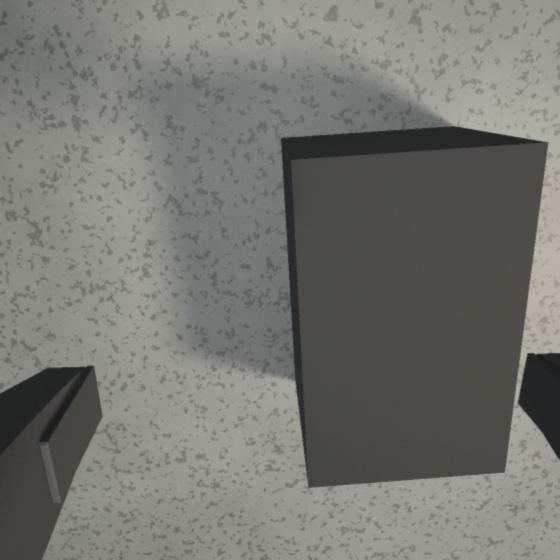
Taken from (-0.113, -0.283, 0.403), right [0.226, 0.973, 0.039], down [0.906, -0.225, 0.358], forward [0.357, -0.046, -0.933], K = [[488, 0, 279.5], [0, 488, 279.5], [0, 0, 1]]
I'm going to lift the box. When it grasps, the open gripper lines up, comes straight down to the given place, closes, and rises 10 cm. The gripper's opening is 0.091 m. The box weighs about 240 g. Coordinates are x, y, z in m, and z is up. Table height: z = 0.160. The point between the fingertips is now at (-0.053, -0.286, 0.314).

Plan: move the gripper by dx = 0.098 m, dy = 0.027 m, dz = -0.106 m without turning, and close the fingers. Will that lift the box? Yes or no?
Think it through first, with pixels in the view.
Open fingertips: (292, 420) and (478, 414)
Their height above the table: 0.048 m
Way in: clear.
The fingers overlap it by 0.035 m from their tips.
Width at the pads: 0.084 m
Once gripped, the pads press on it head-on.
Weight: about 240 g
Center of mass: (386, 295), 0.065 m horizontally from the middle of where it's gripped
The pads can hold that.
Answer: Yes

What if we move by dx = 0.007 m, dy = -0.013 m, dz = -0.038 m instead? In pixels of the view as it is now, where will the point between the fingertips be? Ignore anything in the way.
(261, 339)

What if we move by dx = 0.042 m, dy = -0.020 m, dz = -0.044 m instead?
(265, 429)
